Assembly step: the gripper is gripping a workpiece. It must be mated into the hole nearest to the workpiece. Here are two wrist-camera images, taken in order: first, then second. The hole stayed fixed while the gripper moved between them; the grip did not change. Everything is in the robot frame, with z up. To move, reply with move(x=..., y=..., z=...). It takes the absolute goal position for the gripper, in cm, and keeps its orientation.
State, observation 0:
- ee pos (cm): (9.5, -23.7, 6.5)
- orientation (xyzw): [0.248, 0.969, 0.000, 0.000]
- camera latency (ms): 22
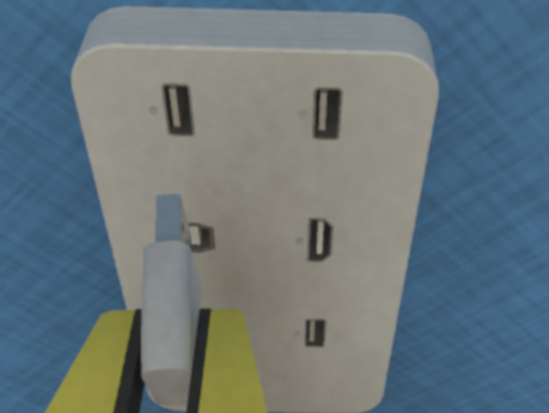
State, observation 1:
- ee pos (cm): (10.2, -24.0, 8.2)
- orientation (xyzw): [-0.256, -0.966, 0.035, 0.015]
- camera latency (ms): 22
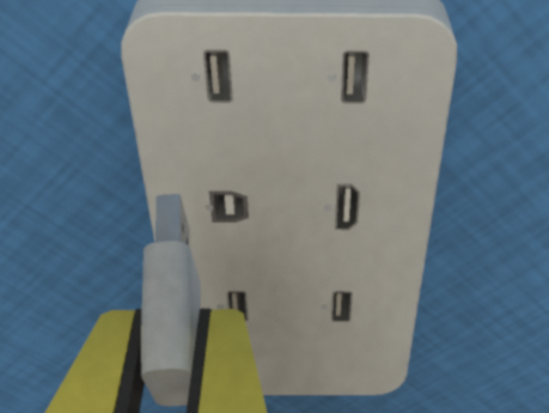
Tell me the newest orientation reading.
[-0.256, -0.966, 0.035, 0.015]
